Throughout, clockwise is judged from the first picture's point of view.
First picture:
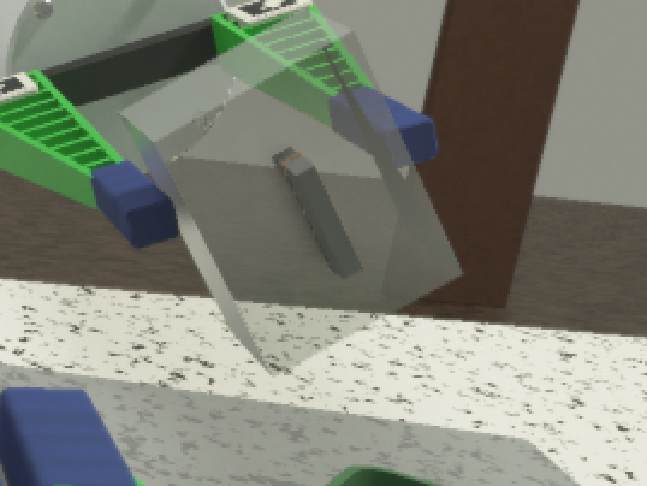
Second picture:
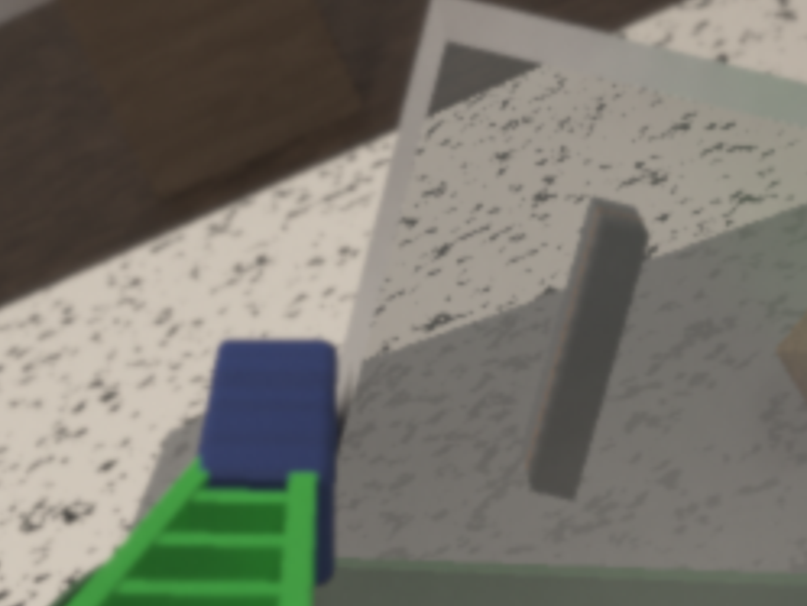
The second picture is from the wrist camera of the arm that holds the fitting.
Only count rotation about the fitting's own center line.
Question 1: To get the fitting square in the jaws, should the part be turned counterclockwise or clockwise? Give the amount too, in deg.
clockwise, 13°
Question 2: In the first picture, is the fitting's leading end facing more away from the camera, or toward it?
toward
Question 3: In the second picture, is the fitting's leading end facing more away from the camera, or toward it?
away
